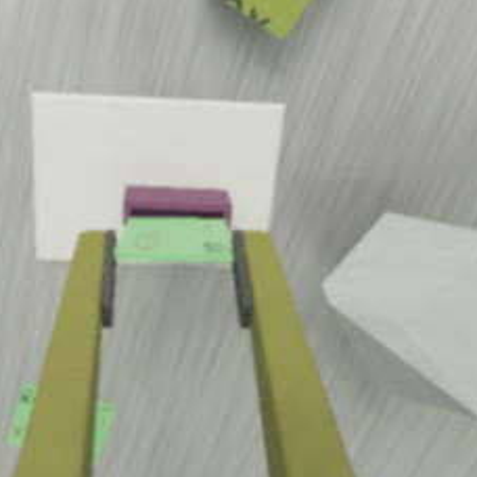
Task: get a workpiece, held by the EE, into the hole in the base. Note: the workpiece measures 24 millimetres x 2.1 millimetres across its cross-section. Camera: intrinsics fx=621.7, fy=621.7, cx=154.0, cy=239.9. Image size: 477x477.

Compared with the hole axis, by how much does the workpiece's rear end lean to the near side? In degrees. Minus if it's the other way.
9
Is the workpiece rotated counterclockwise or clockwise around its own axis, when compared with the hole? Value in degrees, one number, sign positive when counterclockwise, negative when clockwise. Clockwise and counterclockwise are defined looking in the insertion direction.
3
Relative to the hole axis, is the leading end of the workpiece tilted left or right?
right
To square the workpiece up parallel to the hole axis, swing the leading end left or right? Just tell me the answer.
left
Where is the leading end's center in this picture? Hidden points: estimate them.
x=177, y=222
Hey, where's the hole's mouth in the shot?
x=177, y=216
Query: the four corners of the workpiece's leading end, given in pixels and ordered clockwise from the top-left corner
x=129, y=217, x=225, y=219, x=224, y=227, x=129, y=226
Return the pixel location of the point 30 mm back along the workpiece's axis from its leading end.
x=174, y=254
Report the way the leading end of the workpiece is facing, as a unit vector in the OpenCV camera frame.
[0.06, -0.24, 0.97]
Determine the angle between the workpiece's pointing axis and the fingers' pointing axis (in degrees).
29°
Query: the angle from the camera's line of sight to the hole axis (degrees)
21°
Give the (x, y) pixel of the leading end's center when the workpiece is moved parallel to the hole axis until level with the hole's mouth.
x=175, y=211
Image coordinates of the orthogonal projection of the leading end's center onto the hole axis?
x=178, y=227
